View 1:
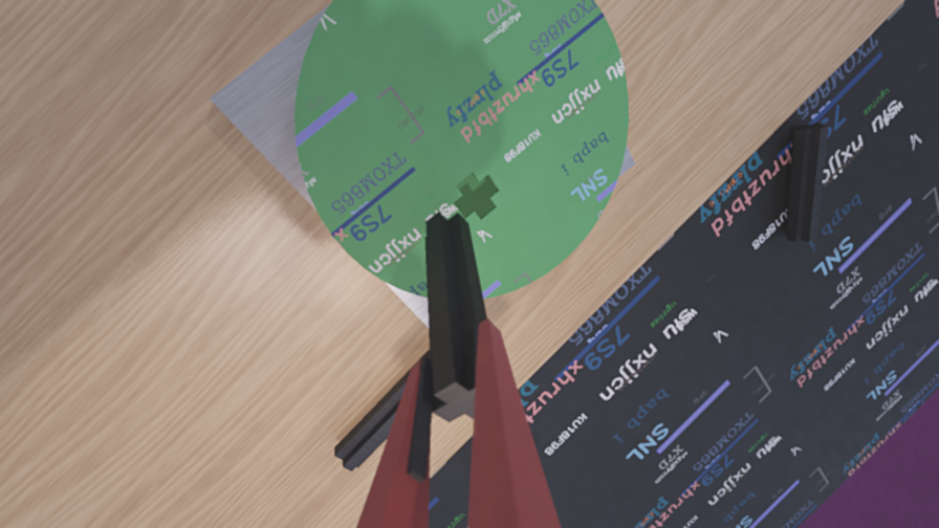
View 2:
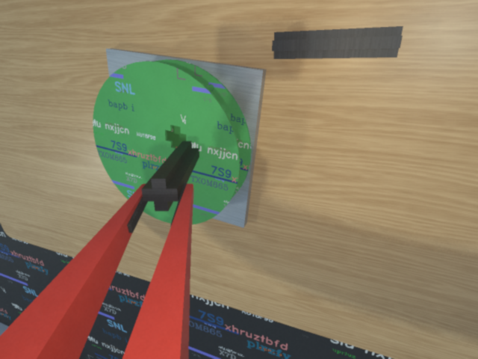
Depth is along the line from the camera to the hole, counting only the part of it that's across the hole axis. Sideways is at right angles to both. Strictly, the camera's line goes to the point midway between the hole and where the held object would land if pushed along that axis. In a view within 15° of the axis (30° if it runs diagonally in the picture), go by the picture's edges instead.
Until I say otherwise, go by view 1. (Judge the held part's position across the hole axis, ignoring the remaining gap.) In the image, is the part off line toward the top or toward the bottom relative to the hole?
Toward the bottom
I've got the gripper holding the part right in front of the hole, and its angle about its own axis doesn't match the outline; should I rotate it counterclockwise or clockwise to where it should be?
Rotate it 6° clockwise.
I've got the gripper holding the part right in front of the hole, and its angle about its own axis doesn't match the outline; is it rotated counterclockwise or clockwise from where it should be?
It's rotated 6° counterclockwise from where it should be.
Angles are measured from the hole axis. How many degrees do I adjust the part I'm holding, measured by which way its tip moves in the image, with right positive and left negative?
-12°
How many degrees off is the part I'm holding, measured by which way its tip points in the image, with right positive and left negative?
12°
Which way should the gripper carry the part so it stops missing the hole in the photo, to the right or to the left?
It should carry it to the right.
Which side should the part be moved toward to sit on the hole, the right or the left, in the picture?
right
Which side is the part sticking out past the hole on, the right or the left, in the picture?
left
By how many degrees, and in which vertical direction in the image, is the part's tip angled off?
17° up
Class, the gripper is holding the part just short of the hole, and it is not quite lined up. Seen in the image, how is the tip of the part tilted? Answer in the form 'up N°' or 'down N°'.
up 17°
